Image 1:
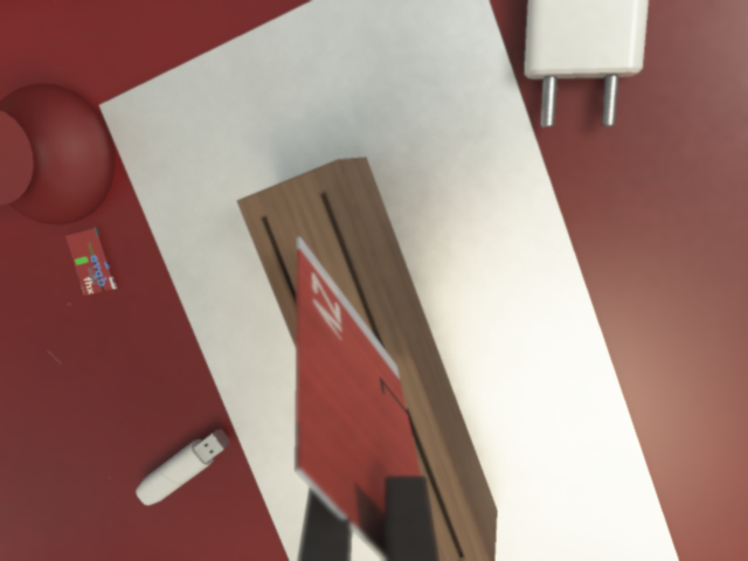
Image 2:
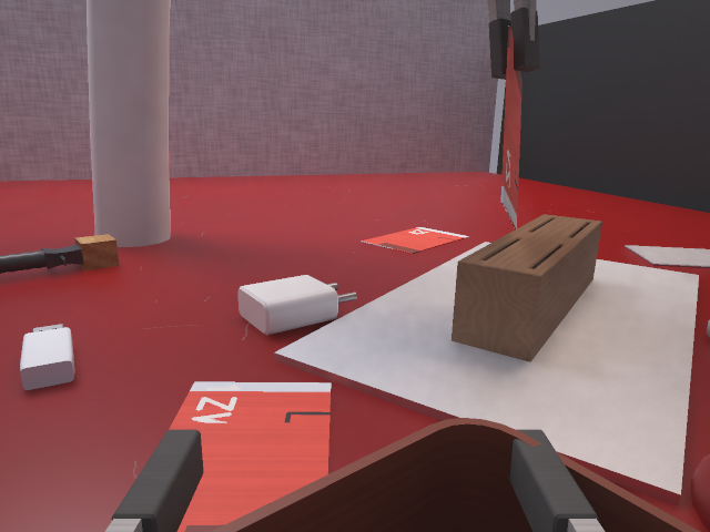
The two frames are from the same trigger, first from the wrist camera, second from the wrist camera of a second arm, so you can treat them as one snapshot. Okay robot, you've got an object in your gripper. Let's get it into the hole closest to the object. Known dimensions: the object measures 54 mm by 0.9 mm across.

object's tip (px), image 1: (350, 305)
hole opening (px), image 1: (353, 275)
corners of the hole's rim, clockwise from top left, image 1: (320, 197), (325, 195), (385, 352), (380, 353)
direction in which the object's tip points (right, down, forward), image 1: [-0.09, -0.48, 0.87]
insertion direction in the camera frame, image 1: [0.22, -0.20, 0.95]
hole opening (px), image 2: (502, 248)
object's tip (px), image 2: (509, 217)
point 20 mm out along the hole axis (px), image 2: (507, 207)
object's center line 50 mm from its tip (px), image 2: (513, 121)
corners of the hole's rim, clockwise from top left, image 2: (481, 259), (517, 238), (520, 238), (485, 259)
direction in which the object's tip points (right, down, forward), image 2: [-0.08, 0.99, -0.14]
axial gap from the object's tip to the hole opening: 14.4 mm
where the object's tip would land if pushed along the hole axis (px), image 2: (506, 245)
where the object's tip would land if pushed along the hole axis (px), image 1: (361, 294)
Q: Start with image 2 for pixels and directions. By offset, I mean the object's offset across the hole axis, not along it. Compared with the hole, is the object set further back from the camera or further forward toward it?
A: Further back
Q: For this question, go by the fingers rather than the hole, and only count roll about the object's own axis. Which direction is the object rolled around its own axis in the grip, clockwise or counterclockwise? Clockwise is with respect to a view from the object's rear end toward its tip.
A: counterclockwise
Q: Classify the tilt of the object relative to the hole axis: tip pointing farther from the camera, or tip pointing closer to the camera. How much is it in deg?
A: closer, 25°
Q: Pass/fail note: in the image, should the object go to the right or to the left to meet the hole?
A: To the left
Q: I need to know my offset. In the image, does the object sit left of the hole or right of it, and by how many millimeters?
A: Right of it, 1.6 mm
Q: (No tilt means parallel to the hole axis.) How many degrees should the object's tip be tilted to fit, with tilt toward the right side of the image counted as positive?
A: -4°
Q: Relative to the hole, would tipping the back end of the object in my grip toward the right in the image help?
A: Yes
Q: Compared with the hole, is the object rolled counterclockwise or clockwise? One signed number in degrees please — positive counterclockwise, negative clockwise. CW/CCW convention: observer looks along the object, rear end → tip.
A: 9
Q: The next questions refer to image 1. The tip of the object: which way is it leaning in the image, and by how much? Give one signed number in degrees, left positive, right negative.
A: 18°
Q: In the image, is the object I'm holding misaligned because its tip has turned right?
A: No
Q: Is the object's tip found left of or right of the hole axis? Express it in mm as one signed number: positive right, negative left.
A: 2.7
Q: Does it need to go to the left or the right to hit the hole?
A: left
